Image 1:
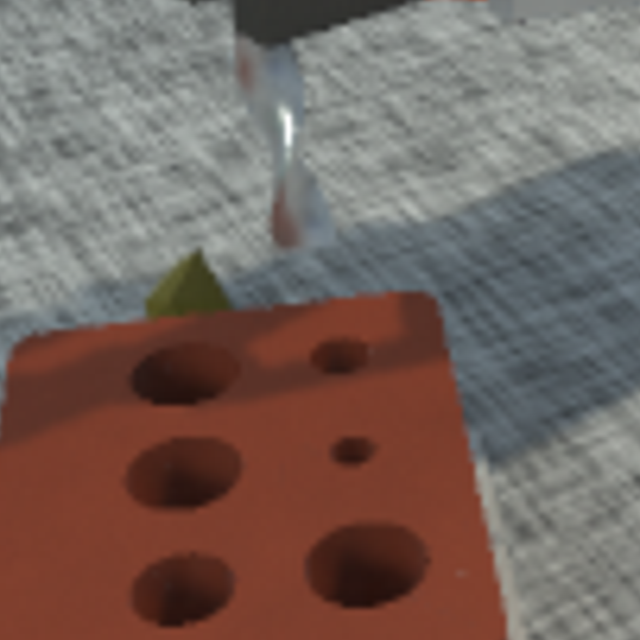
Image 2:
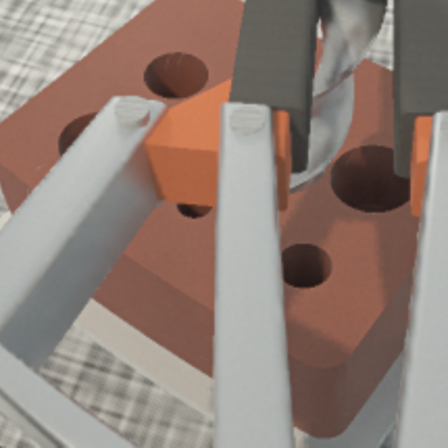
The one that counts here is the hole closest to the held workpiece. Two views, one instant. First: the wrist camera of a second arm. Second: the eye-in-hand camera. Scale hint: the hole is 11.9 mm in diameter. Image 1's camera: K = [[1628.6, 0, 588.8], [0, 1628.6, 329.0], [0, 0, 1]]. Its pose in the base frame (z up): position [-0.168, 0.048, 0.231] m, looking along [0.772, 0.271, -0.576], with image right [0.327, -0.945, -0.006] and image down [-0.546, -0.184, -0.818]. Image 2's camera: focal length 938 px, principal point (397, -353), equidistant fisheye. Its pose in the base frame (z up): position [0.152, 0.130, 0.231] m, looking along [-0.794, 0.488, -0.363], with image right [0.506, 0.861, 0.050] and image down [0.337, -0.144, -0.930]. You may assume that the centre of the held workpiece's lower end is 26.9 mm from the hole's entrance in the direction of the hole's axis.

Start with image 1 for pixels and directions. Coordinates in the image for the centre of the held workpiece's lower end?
(305, 244)

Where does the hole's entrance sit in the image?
(340, 355)

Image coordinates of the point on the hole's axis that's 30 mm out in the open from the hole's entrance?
(325, 220)

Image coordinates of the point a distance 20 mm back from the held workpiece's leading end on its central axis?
(282, 140)

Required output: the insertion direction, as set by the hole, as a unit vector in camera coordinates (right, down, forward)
[0.01, 0.82, 0.58]

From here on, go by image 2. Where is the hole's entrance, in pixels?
(304, 265)

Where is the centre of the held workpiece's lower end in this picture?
(302, 178)

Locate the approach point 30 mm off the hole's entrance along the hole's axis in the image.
(301, 188)

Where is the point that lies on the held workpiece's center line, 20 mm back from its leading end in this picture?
(319, 117)

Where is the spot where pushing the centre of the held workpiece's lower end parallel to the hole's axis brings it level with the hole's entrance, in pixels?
(304, 248)

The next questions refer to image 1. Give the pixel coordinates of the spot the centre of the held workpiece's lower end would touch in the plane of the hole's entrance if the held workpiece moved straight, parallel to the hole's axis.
(320, 365)

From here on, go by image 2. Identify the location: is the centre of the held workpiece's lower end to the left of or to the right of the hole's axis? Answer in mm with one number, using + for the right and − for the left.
0.2

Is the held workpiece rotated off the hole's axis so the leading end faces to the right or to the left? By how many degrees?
10.0° left

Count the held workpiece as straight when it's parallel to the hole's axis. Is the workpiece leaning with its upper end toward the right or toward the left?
Its upper end is leaning toward the right.

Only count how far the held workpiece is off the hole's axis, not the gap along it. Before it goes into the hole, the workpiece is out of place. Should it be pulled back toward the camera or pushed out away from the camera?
Pulled back

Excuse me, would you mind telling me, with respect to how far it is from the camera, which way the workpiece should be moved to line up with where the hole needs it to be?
Nearer the camera
